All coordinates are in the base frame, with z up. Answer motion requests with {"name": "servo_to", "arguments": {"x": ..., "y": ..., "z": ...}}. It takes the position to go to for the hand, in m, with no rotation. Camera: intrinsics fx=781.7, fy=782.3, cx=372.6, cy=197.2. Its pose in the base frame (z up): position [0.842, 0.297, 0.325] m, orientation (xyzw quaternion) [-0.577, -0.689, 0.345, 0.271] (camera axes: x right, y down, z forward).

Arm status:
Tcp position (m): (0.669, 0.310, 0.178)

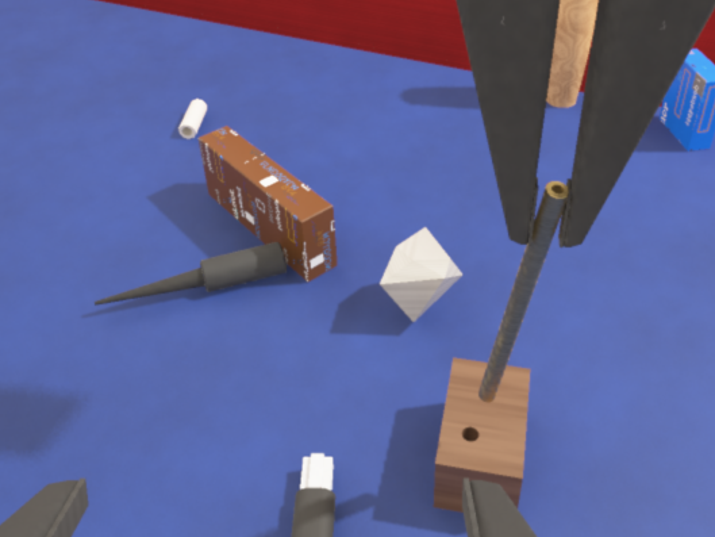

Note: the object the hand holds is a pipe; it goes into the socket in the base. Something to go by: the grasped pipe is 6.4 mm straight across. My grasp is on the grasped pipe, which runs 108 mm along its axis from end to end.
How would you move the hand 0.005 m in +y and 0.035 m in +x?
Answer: {"name": "servo_to", "arguments": {"x": 0.704, "y": 0.315, "z": 0.178}}
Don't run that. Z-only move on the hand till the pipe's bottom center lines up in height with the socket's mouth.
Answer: {"name": "servo_to", "arguments": {"x": 0.669, "y": 0.310, "z": 0.153}}
